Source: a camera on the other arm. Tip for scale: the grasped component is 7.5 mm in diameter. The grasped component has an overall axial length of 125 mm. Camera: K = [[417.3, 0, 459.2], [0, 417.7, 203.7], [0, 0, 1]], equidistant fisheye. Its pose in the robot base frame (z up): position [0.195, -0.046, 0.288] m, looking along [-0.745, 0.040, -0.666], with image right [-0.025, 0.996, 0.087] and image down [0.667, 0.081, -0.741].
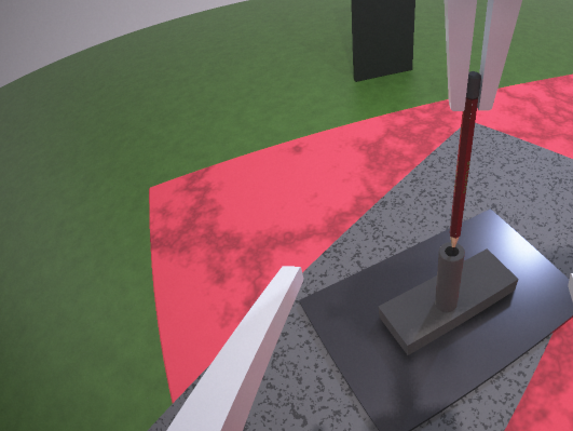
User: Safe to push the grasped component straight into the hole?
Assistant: Yes. It's lined up and straight, so guide it straight in.
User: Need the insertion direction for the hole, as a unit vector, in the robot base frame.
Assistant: [0.00, 0.00, -1.00]
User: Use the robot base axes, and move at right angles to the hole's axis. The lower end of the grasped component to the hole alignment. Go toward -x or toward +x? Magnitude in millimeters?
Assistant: +x, 0.1 mm
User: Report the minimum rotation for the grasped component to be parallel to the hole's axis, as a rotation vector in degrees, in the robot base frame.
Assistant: [0, 0, 0]
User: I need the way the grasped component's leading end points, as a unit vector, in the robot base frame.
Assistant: [0.00, 0.00, -1.00]
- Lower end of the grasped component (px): [453, 250]
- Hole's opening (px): [451, 251]
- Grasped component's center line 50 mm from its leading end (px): [459, 192]
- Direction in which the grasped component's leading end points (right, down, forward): [-0.09, 0.74, 0.67]
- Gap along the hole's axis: 1.1 mm
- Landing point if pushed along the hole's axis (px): [452, 251]
